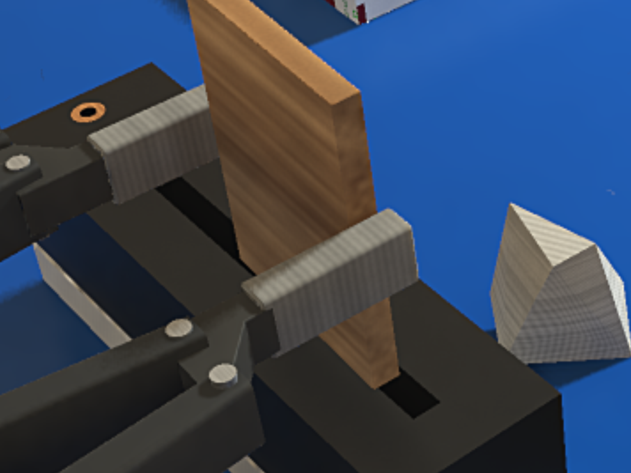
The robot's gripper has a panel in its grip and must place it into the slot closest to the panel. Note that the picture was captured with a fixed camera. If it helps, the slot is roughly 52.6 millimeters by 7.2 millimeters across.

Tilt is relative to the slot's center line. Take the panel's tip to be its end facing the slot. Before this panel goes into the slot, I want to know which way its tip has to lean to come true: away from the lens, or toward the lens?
Toward the lens

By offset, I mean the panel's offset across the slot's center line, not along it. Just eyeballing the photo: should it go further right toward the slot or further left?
It should go further right.

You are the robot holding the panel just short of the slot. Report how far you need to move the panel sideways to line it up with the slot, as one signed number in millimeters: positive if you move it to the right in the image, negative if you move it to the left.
+6 mm

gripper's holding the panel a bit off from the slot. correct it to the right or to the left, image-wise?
to the right

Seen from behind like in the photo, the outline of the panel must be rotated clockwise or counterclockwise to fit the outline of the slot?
counterclockwise

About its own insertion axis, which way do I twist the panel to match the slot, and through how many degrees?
Counterclockwise, through 2 degrees.

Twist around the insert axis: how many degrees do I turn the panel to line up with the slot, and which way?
2°, counterclockwise
